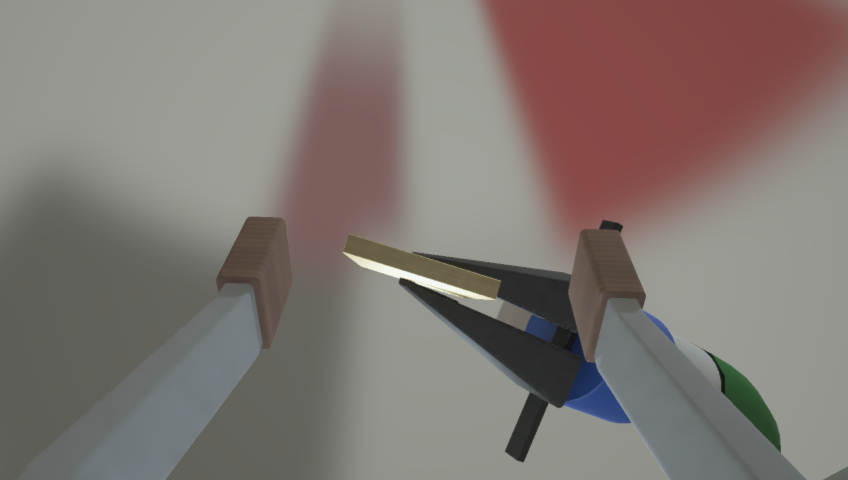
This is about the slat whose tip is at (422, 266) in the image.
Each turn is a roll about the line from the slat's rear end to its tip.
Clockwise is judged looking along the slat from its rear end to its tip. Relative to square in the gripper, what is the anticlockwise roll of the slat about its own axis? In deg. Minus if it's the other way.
-7

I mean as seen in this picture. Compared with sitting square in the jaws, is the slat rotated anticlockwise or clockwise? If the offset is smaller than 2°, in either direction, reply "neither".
Anticlockwise

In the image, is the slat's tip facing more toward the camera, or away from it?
Toward

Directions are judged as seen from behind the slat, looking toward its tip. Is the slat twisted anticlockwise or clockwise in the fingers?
Clockwise

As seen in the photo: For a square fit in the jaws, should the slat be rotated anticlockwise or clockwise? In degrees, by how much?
Clockwise, 7°
